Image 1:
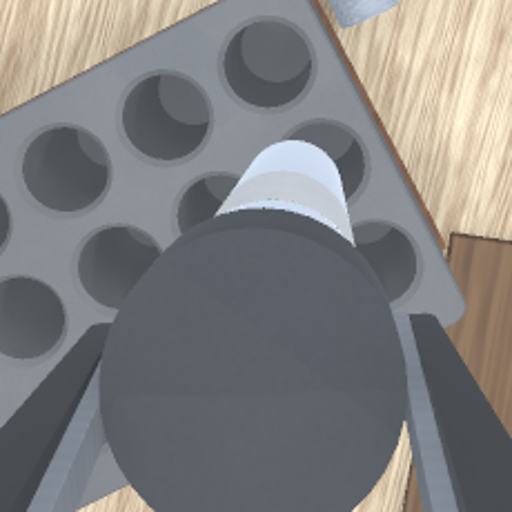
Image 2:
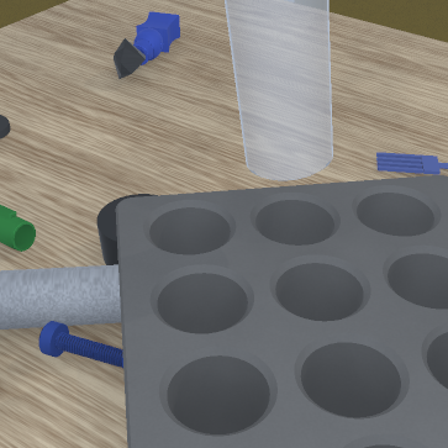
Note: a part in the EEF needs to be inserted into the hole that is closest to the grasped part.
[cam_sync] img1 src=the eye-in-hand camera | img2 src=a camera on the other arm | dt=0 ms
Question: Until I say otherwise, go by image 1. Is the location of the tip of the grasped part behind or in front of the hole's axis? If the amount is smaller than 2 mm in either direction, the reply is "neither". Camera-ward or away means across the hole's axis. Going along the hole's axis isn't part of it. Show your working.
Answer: Image 1: tip at (293, 188), hole at (321, 167)
Image 2: tip at (289, 160), hole at (295, 217)
Let g be the gap along the axis, d the offset away from image 1's camera, and s the offset to the right in image 1
s ≈ -8.5 mm
In image 1 it looks 5.7 mm out along the axis: 0.28 g + 0.96 d + 0.06 s = 5.7
In image 2 it looks 17.7 mm out along the axis: 0.82 g - 0.14 d + 0.55 s = 17.7
Solving: g = 27.0 mm, d = -1.4 mm
Answer: neither
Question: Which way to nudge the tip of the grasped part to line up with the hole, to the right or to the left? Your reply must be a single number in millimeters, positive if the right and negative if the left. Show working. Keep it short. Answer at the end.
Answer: Tip at (293, 188), hole at (321, 167)
Gap along the axis ≈ 26.9 mm
Pushed straight in, it lands at (295, 162)
Its miss has a component of 26.1 px to the left
Scale that way ≈ 3.06 px/mm
Offset = 26.1 / 3.06 = 8.5 mm
Answer: 8.5
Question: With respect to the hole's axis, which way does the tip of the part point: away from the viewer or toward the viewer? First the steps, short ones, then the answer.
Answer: Tip at (293, 188)
50 mm back along its center line: (284, 230)
If it were straight, that would be at (286, 264)
The difference has a component of 32.9 px toward the viewer
At about 4.58 px/mm, that's 32.9 / 4.58 = 7.2 mm
Its tail end leans asin(7.2 / 50) = 8° that way, so its tip points away from the viewer
Answer: Away
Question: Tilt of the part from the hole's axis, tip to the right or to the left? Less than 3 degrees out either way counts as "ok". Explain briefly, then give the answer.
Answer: Tip at (293, 188)
50 mm back along its center line: (284, 230)
If it were straight, that would be at (286, 264)
The difference has a component of 2.4 px to the left
At about 4.71 px/mm, that's 2.4 / 4.71 = 0.5 mm
Its tail end leans asin(0.5 / 50) = 1° that way, so its tip points to the right
Answer: ok
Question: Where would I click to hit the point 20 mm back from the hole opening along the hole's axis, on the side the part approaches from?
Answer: (322, 186)
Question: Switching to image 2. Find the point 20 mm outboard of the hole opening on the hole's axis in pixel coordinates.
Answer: (299, 167)
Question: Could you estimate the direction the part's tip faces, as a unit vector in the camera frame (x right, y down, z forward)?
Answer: [0.11, 0.69, 0.71]
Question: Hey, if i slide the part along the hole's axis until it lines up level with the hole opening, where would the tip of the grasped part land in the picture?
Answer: (284, 230)
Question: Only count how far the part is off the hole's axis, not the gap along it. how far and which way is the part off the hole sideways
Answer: 3.5 mm left
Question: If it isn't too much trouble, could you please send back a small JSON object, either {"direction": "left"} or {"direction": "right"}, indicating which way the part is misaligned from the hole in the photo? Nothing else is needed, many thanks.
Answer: {"direction": "left"}
